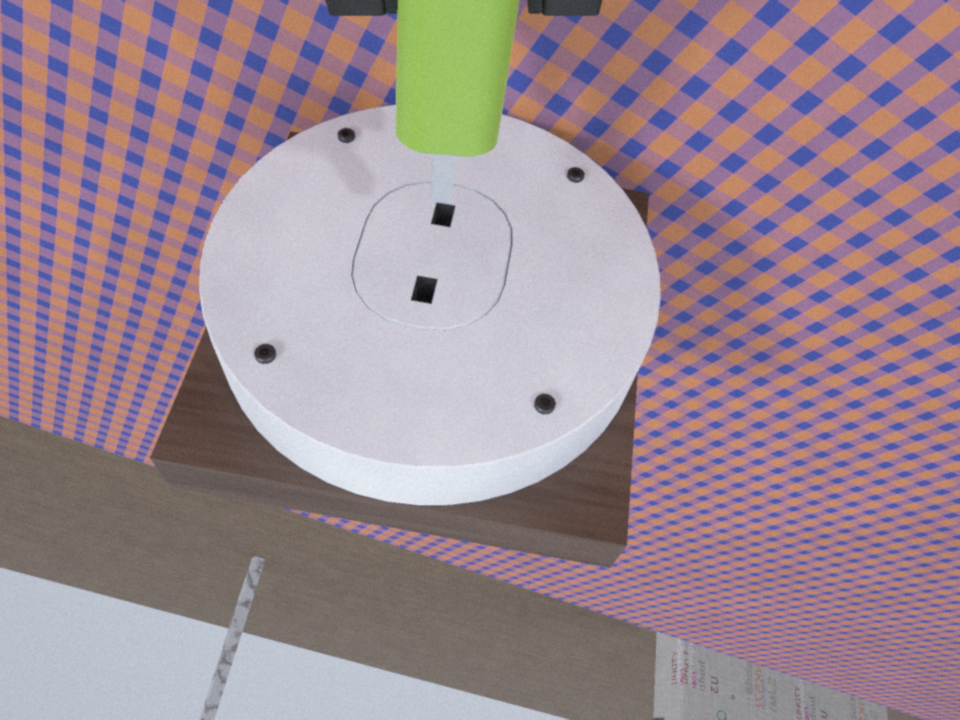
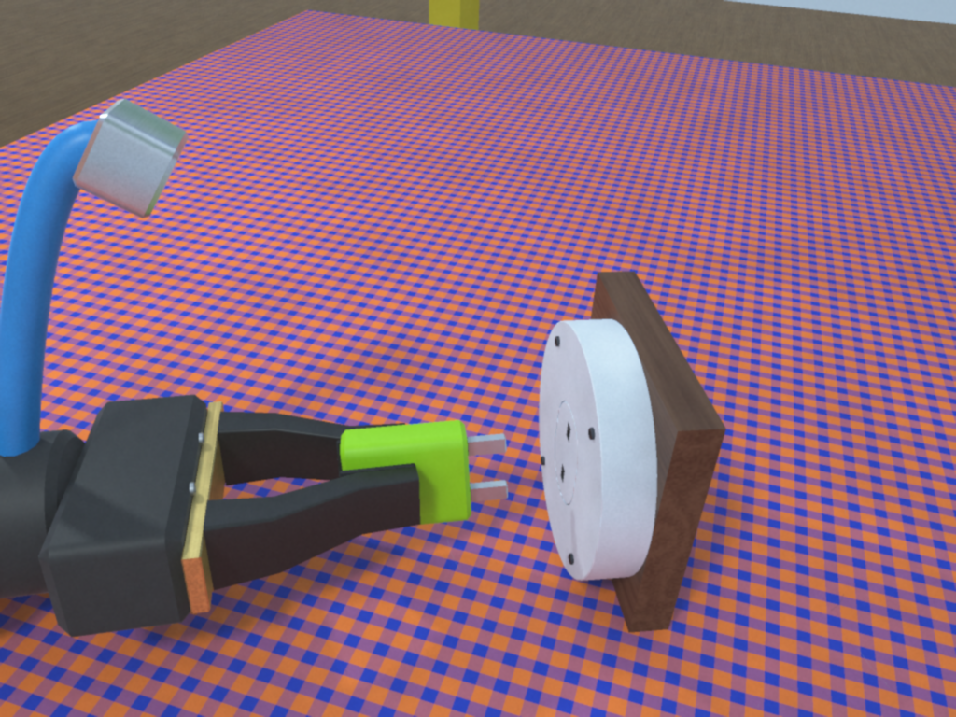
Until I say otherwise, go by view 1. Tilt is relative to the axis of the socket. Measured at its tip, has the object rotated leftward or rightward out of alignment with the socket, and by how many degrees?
Leftward, 1.8°

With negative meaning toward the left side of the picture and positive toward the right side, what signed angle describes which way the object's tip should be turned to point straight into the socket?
+1.8°

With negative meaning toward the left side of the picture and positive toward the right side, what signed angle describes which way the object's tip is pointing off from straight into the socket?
-1.8°

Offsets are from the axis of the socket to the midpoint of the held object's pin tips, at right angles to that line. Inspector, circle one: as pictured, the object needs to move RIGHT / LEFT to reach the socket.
Left

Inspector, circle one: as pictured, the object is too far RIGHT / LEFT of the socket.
Right

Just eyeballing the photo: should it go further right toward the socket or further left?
It should go further left.

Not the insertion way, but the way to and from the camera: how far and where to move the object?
5.4 mm closer to the camera

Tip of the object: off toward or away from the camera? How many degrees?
Toward, 3.7°

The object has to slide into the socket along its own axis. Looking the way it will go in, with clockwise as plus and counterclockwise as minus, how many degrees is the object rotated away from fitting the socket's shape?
-9.3°
